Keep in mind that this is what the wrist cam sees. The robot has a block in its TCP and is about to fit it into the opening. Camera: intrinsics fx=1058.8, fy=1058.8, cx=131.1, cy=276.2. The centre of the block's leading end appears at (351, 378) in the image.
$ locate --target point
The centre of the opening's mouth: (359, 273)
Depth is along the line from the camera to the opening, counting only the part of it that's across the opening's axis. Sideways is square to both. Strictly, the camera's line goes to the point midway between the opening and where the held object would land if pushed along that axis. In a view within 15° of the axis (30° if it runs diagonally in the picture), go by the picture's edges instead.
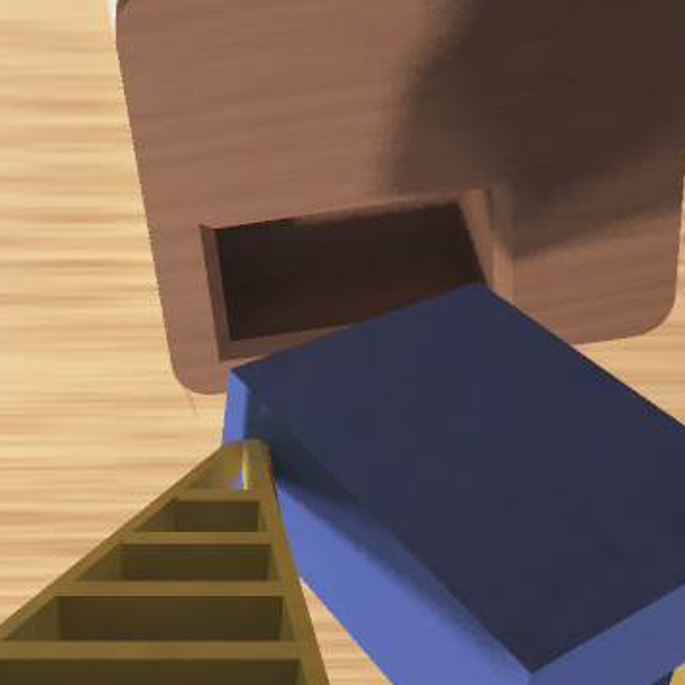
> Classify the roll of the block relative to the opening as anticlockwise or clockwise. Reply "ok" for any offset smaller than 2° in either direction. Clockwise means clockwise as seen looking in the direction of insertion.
Clockwise
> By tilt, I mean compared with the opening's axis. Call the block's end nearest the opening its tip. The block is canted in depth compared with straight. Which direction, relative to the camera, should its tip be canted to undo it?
Away from the camera
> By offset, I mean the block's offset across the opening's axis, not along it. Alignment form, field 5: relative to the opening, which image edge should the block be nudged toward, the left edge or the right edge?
Right edge
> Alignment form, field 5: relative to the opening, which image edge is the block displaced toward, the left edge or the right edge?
Left edge
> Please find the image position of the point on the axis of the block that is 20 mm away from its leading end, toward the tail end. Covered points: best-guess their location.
(472, 486)
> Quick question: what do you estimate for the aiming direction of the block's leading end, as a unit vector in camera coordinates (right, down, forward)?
[-0.50, -0.51, 0.71]
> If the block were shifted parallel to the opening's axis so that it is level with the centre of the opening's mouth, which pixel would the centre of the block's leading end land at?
(317, 280)
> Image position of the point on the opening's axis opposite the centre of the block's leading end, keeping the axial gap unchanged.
(400, 370)
